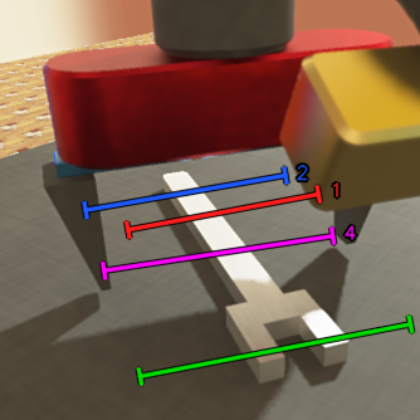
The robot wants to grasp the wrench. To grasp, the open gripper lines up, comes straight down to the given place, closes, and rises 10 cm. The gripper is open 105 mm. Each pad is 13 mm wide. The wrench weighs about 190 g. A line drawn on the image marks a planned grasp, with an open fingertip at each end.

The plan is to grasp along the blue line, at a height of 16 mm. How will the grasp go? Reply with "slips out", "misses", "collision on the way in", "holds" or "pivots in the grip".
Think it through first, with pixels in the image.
Open fingertips: (85, 210) and (285, 175)
Way in: clear.
Between the pads: nothing. They close 8 mm short of it.
Answer: misses
